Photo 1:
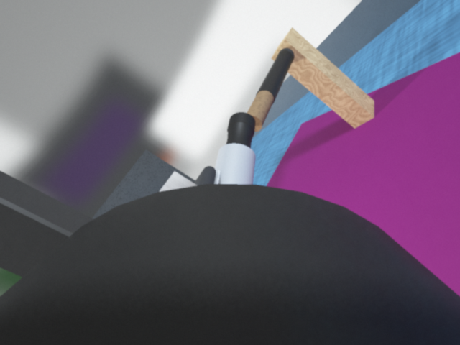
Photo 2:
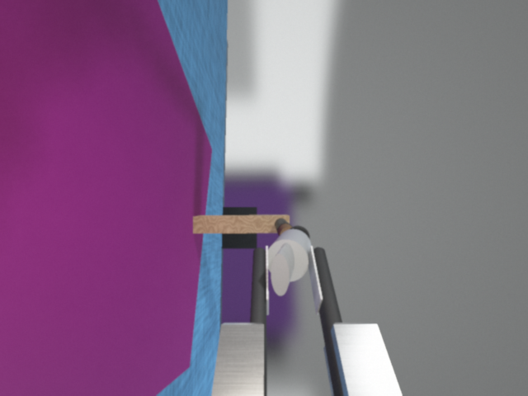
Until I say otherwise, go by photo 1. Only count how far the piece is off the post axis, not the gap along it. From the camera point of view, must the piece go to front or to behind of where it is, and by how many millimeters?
To behind, 1.7 mm
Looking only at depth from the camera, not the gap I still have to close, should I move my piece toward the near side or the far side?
Toward the far side.
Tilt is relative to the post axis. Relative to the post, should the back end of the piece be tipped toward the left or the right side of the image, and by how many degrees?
Toward the left side, 14 degrees
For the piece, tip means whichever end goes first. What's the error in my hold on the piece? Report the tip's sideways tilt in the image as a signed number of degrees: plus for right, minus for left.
-14°
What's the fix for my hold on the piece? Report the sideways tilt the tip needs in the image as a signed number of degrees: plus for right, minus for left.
14°
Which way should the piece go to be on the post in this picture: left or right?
right
